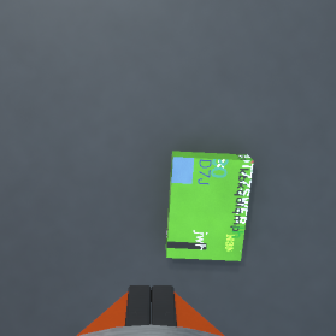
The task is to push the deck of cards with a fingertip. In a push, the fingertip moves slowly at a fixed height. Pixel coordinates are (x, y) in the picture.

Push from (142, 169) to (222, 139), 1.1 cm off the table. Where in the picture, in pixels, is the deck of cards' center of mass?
(206, 206)

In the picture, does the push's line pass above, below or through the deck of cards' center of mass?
Above it

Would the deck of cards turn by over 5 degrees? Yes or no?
Yes
